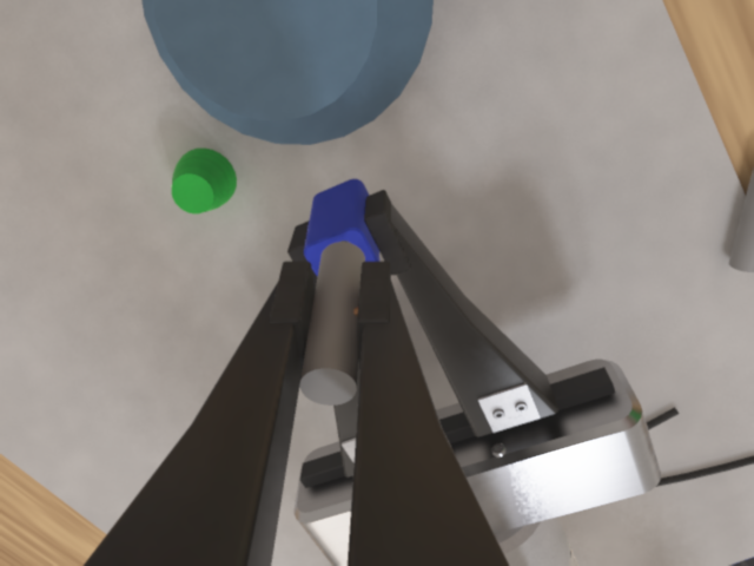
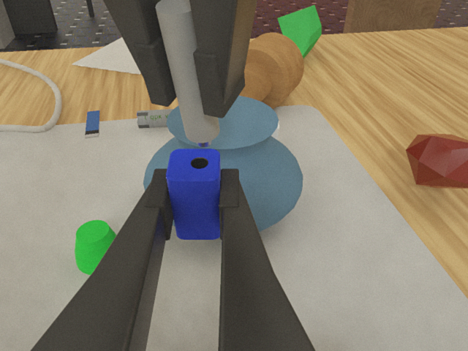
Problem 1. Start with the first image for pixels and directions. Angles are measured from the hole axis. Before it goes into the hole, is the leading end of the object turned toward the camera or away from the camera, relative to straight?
toward
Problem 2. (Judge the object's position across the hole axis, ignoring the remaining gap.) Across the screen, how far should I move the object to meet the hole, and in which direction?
1.2 mm to the right
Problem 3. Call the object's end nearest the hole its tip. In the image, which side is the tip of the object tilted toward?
Right
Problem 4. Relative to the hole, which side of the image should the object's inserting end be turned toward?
Left
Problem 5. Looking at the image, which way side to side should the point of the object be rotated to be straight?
Left
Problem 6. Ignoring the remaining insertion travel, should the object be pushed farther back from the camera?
Yes.
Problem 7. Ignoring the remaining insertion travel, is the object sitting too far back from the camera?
No.
